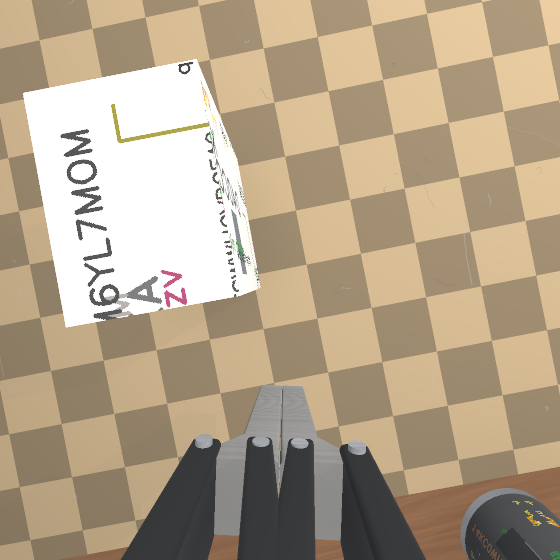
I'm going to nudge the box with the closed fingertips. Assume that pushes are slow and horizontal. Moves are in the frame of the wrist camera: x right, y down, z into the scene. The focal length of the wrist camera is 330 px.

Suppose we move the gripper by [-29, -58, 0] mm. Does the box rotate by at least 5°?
No.

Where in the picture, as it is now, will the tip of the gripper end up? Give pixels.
[214, 274]
